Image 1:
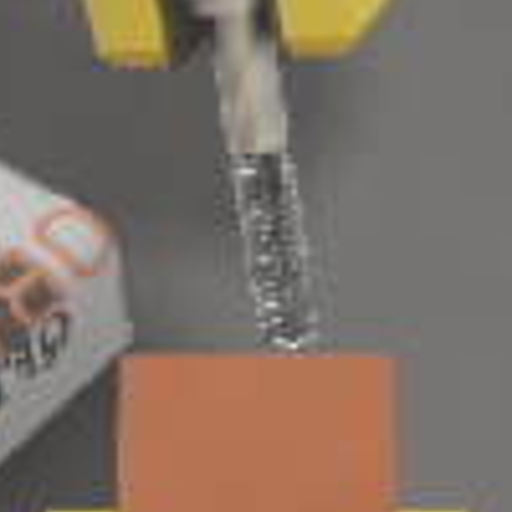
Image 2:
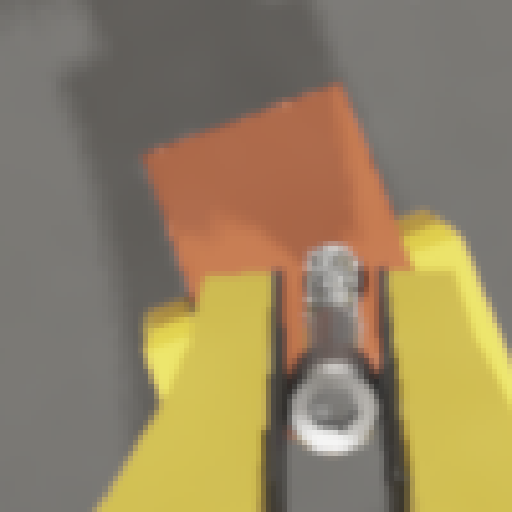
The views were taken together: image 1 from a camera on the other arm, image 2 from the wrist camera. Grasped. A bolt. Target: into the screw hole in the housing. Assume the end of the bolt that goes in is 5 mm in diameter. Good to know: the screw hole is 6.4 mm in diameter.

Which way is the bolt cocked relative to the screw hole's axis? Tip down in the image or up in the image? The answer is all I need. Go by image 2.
Up
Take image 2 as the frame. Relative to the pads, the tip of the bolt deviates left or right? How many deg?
0°
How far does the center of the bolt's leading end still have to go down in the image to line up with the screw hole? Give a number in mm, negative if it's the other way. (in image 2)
0.5
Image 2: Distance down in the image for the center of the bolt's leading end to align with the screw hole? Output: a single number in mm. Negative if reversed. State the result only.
0.5
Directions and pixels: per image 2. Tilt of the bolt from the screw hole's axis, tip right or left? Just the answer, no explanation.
Left
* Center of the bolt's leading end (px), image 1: (290, 336)
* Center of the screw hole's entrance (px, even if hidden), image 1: (291, 371)
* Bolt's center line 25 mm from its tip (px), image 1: (241, 43)
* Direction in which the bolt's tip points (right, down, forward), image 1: [0.16, 0.90, 0.40]
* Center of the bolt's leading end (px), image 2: (331, 267)
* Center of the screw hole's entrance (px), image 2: (335, 280)
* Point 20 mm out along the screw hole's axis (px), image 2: (325, 223)
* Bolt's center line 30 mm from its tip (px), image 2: (333, 393)
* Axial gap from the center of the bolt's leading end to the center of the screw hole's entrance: 3.0 mm
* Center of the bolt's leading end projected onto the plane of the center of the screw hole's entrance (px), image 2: (332, 275)
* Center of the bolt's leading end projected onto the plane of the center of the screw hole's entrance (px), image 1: (290, 372)
